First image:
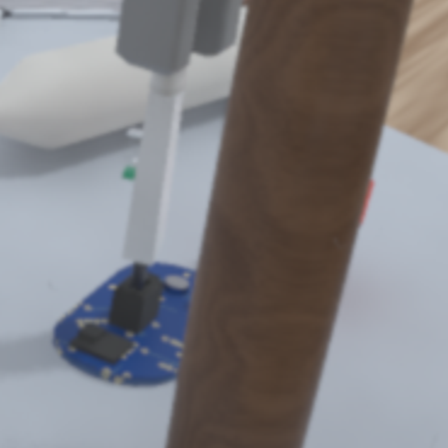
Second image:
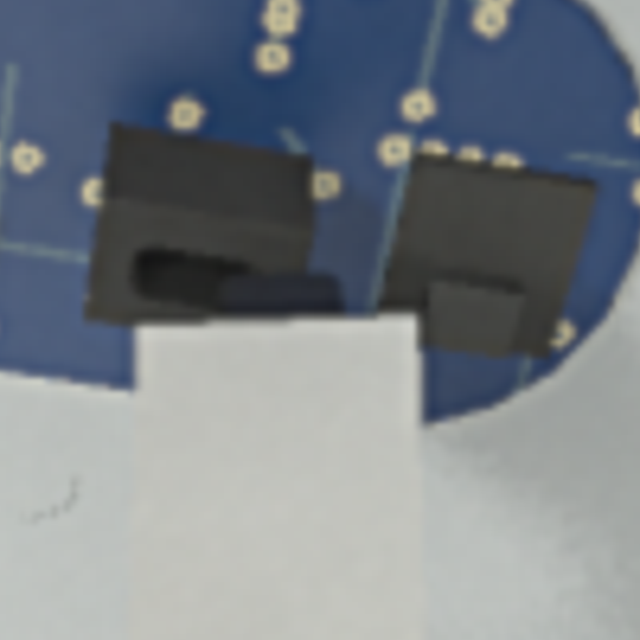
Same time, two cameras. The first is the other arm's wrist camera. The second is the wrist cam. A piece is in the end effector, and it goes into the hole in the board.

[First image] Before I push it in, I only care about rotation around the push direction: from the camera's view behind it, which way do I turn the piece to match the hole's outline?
Clockwise

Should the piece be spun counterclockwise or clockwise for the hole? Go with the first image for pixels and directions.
Clockwise

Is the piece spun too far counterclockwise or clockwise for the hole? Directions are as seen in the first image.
Counterclockwise

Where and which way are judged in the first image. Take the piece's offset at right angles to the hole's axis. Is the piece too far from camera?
No

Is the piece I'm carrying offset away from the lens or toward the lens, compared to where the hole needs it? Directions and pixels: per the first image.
It's offset toward the lens.

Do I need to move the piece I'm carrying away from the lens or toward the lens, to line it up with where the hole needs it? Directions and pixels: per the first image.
I need to move it away from the lens.

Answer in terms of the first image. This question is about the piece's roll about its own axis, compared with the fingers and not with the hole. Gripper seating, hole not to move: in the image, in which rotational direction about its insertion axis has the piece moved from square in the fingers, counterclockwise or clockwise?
Counterclockwise

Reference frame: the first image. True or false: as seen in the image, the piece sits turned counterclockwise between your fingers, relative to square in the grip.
True

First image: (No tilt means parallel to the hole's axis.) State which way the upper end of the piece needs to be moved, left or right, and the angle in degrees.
Right, 1.9 degrees
